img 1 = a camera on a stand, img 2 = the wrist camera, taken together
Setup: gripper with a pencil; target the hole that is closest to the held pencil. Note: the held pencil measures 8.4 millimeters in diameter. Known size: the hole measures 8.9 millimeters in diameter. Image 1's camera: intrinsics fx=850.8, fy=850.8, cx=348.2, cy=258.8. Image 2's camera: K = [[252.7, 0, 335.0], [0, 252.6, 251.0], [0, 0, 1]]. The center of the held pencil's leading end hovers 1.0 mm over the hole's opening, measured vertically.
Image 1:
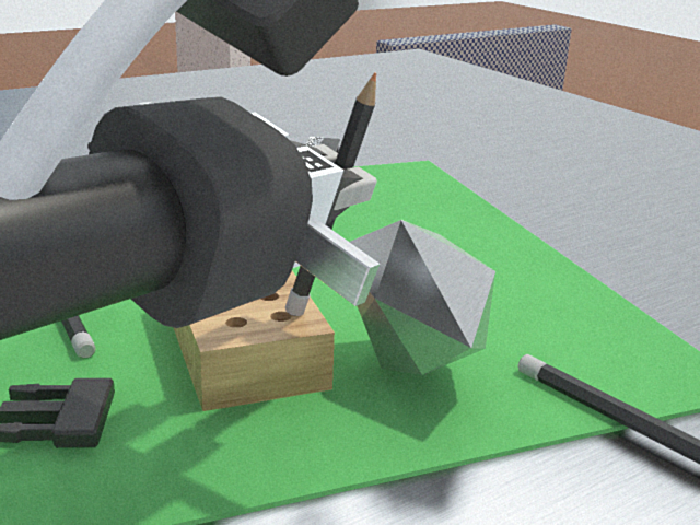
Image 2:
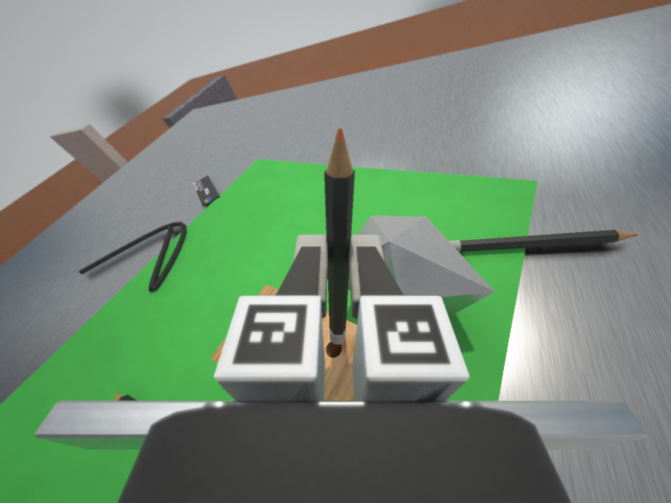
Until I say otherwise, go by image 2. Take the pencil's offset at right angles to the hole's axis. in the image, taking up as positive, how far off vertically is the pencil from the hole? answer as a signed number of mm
+5.3 mm

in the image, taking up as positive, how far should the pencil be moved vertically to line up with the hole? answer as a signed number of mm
-5.3 mm

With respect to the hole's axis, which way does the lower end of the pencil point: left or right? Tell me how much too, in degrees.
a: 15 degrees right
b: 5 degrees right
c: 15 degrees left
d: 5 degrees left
c

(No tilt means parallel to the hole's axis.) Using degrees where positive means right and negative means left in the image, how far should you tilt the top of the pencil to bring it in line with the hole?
-15°

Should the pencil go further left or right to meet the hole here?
left

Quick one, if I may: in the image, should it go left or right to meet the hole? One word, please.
left

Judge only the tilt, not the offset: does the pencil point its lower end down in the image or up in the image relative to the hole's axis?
down

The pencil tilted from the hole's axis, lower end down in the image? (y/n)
yes
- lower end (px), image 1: x=293, y=311
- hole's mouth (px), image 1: x=281, y=316
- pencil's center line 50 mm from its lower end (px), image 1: x=328, y=209
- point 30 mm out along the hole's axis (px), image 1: x=281, y=250
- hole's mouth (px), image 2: x=333, y=349
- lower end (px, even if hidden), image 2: x=337, y=337
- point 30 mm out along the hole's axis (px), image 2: x=315, y=326
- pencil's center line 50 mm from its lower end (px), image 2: x=338, y=279
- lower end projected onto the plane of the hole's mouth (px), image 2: x=338, y=338
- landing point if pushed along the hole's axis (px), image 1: x=293, y=313

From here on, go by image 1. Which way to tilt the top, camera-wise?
Away from the camera.
